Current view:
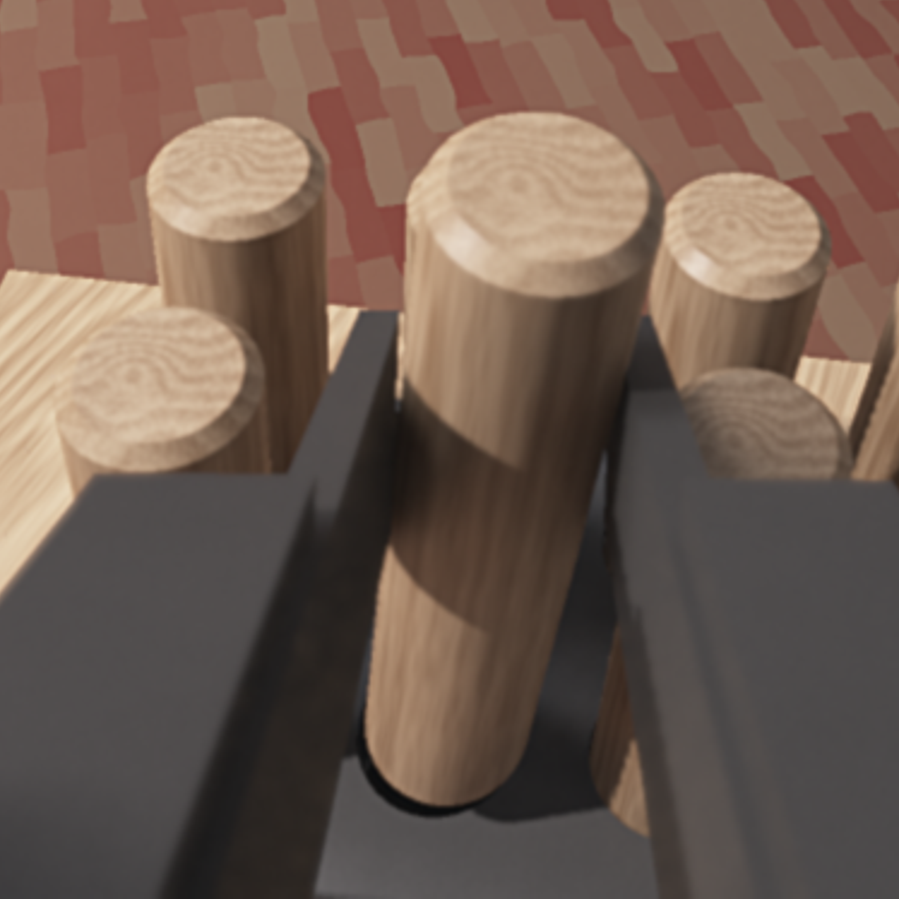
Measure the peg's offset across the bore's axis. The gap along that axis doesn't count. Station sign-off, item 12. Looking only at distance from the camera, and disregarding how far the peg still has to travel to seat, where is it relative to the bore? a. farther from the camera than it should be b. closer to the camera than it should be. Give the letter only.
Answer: b
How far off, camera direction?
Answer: 2.7 mm too close to the camera.
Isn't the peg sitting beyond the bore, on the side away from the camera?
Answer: No
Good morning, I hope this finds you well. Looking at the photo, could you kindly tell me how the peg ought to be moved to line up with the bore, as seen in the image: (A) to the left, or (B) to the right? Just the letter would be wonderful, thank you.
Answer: A
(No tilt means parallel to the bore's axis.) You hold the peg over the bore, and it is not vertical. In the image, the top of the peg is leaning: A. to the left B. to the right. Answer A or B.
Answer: B
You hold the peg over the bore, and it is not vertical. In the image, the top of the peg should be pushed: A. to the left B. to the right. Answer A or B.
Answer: A
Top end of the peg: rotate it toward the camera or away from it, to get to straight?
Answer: Away
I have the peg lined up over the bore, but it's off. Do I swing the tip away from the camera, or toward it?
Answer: Toward the camera.
